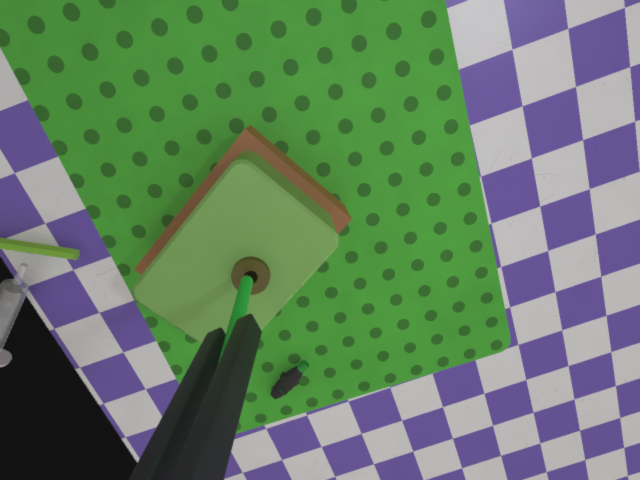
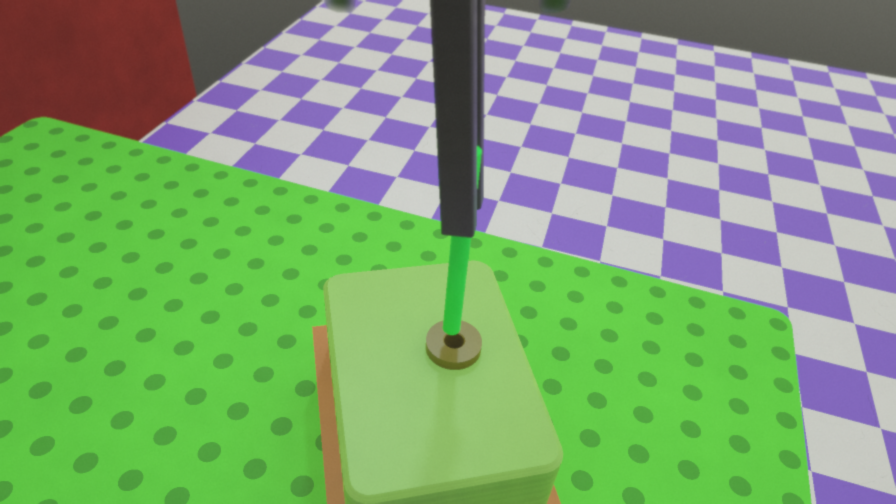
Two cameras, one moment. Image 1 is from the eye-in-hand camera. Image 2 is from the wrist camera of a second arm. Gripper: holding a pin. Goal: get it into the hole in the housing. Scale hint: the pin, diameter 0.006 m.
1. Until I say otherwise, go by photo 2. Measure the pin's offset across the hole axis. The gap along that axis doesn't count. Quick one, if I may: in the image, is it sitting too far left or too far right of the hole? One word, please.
left
